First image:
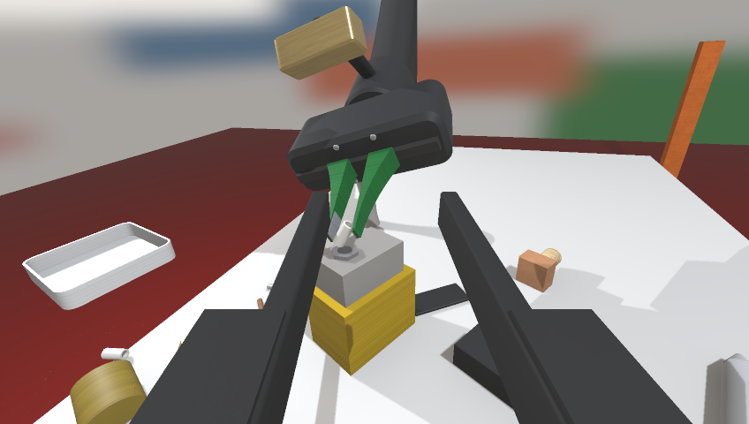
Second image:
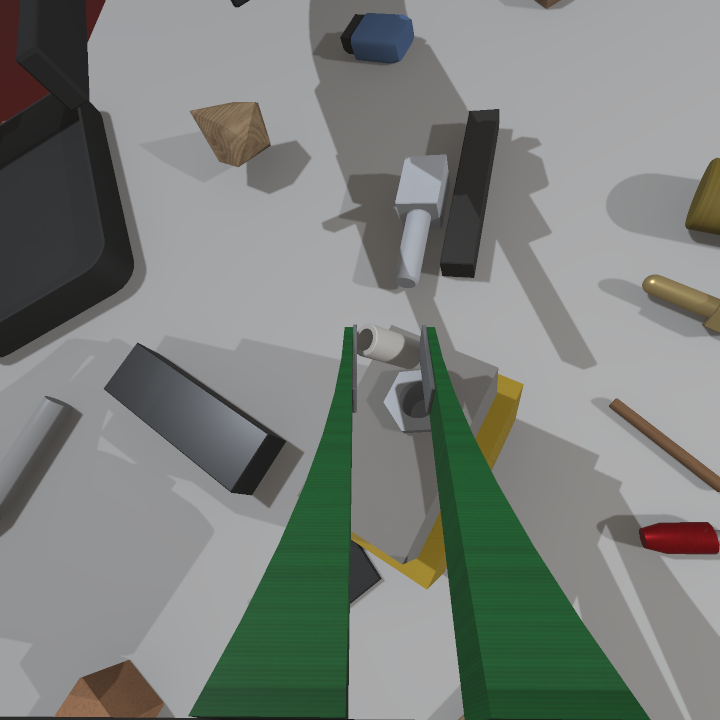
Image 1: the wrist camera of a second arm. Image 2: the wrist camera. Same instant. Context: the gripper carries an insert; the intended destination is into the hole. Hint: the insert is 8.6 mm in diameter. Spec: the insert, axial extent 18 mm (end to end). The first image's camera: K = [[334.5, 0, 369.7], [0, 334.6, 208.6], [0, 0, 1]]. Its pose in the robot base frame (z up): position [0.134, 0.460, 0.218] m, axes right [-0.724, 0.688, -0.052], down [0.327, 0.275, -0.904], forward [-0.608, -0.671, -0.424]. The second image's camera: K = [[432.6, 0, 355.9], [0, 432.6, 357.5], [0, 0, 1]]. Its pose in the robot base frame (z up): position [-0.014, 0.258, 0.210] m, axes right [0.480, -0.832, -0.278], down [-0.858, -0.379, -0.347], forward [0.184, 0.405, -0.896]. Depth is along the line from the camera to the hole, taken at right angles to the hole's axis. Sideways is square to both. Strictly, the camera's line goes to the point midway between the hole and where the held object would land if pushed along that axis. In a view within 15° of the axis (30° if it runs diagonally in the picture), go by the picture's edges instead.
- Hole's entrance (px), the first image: [344, 249]
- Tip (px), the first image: [338, 242]
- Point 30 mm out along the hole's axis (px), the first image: [341, 213]
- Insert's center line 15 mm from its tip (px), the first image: [347, 227]
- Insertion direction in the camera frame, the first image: [0.05, 0.90, 0.42]
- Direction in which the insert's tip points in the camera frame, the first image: [-0.47, 0.75, 0.47]
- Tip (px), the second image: [410, 354]
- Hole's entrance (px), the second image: [418, 399]
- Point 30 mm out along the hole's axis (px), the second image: [398, 365]
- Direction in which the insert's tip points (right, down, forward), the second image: [0.74, 0.20, 0.65]
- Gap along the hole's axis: 11.8 mm
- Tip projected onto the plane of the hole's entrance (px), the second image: [417, 367]
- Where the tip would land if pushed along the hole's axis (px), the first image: [339, 257]

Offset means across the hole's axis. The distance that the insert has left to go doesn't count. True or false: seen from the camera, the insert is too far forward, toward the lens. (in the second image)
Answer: False

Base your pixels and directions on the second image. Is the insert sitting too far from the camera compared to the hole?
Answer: Yes

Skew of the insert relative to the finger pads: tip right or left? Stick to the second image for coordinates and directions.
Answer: Right

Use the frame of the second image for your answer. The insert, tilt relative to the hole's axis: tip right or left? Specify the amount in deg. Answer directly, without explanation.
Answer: Right, 30°

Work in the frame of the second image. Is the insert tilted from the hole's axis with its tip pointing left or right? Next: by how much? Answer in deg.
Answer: Right, 30°
